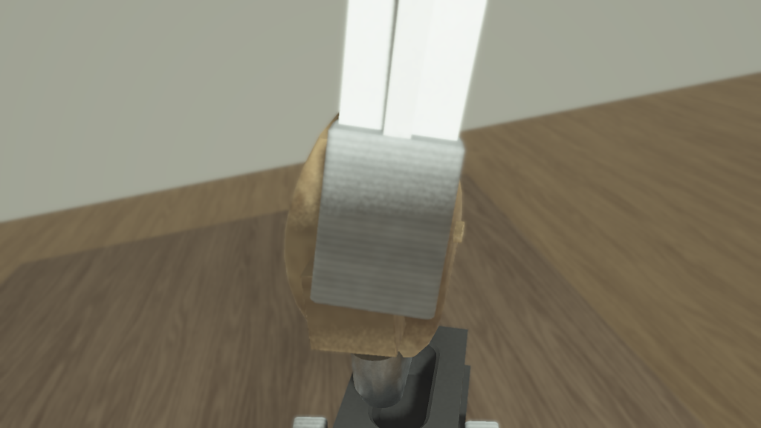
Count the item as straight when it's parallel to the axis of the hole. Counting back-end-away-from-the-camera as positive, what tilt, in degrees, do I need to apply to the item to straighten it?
2 degrees
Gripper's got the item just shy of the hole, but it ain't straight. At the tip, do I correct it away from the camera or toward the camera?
Toward
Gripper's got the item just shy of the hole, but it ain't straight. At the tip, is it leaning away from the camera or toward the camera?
Away
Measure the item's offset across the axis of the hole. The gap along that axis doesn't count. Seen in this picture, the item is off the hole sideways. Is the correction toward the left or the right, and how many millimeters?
Toward the right, 3.5 mm
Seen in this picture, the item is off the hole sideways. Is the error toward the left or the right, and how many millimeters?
Toward the left, 3.5 mm
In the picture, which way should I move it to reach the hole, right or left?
right
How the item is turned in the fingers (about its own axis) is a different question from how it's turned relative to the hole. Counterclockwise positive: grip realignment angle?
+9°
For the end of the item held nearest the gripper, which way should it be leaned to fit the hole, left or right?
right
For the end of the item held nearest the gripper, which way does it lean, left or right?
left
